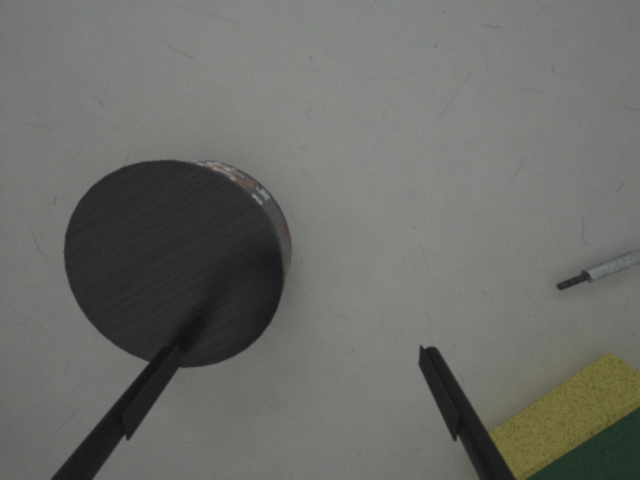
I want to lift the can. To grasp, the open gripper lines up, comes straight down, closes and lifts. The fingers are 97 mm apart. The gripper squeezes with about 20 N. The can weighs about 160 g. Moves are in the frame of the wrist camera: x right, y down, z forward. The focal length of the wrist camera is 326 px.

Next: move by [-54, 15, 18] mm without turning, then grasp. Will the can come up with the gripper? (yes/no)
no

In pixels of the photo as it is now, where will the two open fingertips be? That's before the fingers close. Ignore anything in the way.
[78, 373] and [288, 373]
